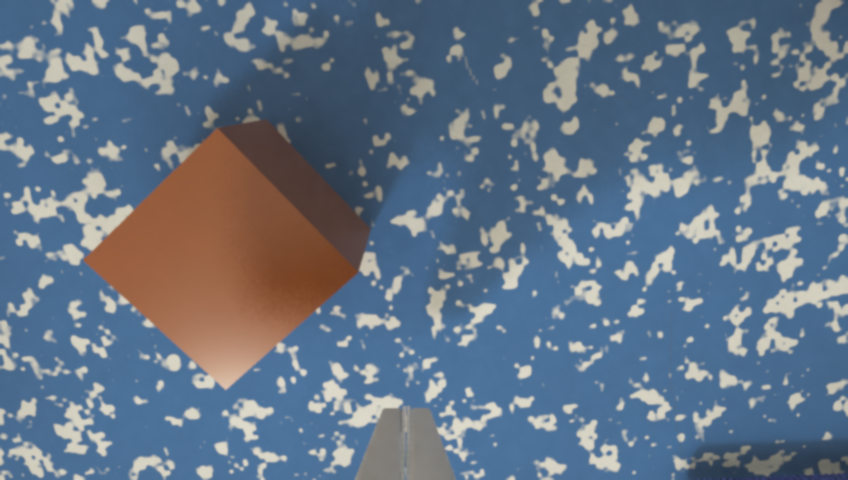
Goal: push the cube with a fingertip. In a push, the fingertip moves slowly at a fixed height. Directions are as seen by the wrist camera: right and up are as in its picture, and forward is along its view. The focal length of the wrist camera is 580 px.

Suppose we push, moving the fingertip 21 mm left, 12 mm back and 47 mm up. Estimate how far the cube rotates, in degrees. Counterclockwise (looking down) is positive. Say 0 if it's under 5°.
30
